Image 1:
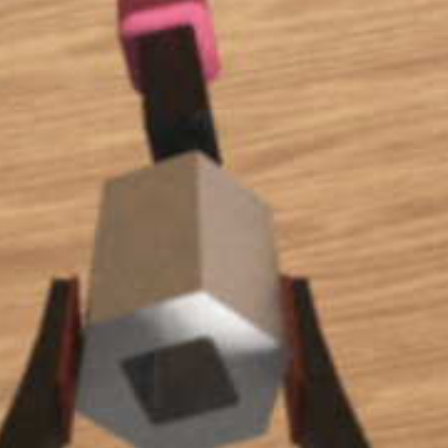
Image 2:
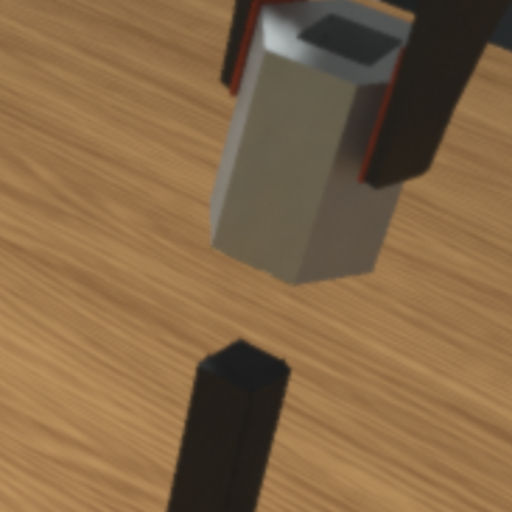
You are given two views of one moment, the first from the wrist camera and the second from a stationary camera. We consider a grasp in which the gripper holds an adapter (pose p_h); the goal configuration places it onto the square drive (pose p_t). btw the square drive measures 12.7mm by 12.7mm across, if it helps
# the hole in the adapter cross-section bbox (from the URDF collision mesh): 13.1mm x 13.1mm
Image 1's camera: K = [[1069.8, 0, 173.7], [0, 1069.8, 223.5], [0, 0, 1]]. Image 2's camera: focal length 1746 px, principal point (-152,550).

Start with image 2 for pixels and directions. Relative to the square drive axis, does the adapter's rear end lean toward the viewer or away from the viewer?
toward
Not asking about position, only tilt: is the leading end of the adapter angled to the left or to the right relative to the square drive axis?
left
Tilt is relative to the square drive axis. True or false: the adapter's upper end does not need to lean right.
true
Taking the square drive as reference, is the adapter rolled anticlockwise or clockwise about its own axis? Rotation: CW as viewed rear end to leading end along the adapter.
anticlockwise
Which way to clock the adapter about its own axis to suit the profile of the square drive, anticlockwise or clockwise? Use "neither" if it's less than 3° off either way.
clockwise
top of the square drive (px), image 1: (184,150)
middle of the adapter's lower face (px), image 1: (179,231)
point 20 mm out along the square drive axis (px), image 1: (192,208)
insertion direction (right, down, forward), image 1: [-0.06, -0.55, 0.84]
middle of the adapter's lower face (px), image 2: (289,237)
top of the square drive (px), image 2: (246,357)
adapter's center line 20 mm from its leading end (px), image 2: (321,132)
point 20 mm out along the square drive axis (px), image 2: (269,260)
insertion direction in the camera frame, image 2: [-0.05, 0.77, 0.64]
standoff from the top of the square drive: 25.8 mm
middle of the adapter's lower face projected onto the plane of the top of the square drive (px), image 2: (258,363)
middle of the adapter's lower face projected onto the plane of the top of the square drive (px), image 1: (170,153)
